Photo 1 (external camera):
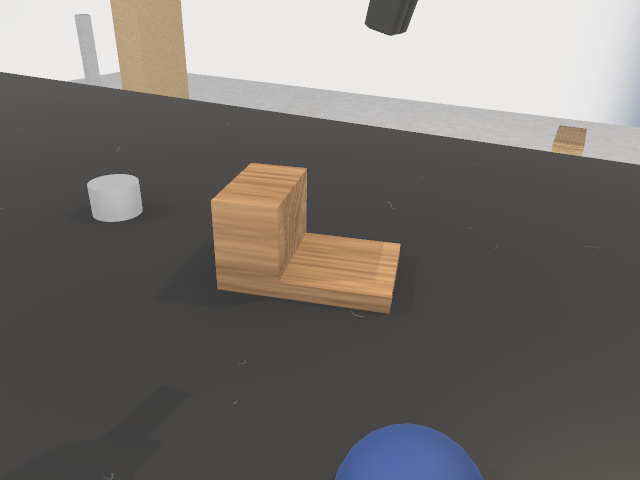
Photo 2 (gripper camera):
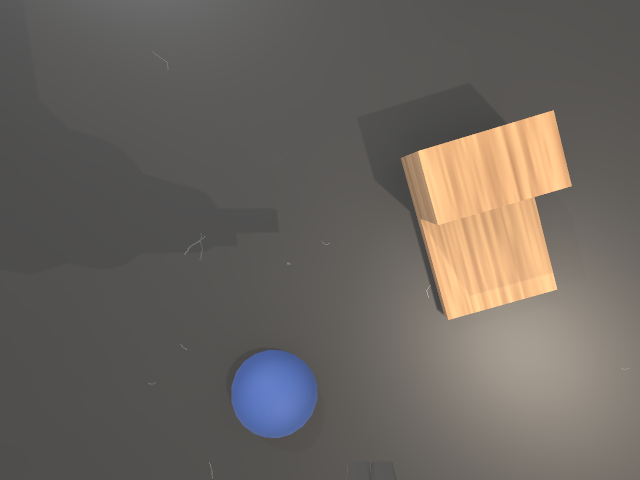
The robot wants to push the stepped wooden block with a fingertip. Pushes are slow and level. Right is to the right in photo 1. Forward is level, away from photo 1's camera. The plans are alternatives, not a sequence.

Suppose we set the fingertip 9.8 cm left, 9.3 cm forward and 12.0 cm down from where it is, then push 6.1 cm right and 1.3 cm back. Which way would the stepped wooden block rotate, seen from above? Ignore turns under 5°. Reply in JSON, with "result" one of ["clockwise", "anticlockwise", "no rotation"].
{"result": "anticlockwise"}

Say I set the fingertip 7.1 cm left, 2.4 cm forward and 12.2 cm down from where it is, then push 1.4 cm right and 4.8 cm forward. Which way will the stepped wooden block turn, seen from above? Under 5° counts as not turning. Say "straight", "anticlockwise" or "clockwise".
clockwise

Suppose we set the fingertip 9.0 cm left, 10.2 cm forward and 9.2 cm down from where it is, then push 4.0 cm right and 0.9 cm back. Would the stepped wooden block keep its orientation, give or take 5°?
Yes

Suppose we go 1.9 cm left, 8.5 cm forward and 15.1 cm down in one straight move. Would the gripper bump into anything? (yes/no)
yes

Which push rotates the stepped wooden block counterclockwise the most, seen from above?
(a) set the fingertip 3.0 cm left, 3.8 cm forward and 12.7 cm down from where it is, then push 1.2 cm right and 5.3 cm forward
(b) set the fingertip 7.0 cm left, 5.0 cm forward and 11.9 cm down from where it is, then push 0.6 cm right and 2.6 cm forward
(a)

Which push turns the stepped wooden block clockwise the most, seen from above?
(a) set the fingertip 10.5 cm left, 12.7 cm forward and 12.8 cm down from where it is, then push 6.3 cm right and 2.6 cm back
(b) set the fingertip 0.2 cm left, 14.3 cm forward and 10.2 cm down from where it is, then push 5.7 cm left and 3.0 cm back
(a)
